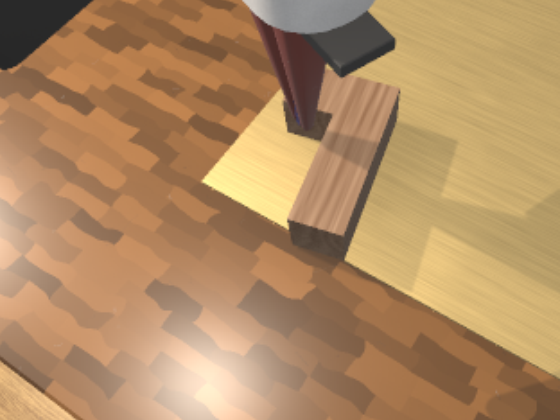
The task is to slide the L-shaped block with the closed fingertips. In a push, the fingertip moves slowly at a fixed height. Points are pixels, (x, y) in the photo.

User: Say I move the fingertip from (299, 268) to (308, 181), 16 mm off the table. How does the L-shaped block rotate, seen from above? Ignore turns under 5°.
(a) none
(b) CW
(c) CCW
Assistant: b

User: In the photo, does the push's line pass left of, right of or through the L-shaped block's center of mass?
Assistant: Left of it

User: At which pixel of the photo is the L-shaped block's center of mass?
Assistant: (340, 149)

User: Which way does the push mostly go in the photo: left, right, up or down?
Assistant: up
